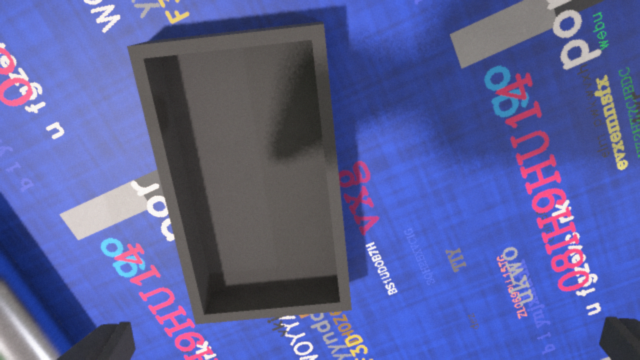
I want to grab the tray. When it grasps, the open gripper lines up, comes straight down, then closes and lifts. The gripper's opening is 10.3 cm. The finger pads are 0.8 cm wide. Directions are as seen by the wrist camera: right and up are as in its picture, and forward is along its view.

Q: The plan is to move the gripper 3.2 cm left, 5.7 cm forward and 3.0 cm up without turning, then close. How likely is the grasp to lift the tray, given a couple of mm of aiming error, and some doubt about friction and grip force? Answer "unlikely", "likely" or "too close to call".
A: too close to call

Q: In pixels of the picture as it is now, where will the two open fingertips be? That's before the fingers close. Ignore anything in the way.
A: [105, 193] and [406, 190]

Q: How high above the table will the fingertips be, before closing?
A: 1.6 cm
